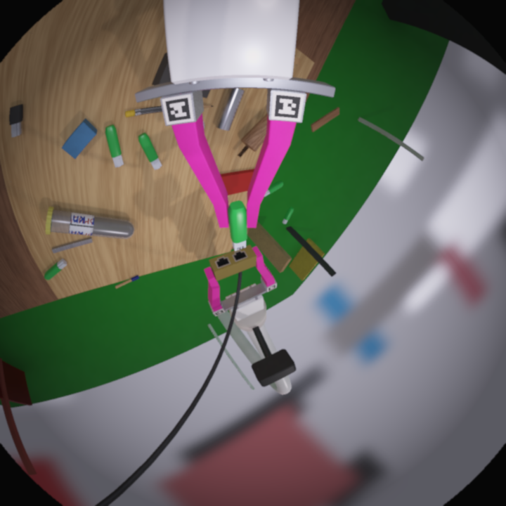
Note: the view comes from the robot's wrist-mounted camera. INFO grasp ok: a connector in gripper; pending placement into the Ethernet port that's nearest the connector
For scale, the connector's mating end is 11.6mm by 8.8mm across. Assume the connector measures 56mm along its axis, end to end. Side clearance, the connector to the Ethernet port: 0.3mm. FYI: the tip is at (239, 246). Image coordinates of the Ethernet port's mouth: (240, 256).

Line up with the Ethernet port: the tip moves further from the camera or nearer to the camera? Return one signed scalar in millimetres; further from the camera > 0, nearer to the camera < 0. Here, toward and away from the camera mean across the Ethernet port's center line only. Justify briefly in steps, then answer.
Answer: Tip at (239, 246), Ethernet port at (240, 256)
Gap along the axis ≈ 18.3 mm
Pushed straight in, it lands at (239, 257)
Its miss has a component of 1.1 px nearer to the camera
Scale that way ≈ 0.78 px/mm
Offset = 1.1 / 0.78 = 1.4 mm
=> 1.4
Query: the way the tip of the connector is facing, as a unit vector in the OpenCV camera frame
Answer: [-0.02, 0.54, 0.84]
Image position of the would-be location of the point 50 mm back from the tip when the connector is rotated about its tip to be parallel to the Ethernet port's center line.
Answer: (237, 208)
